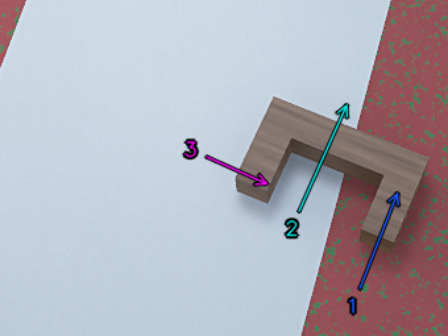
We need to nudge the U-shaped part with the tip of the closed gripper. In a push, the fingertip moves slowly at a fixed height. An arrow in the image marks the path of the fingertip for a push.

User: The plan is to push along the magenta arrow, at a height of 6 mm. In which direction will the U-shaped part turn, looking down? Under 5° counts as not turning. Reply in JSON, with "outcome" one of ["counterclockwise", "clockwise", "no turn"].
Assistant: {"outcome": "counterclockwise"}
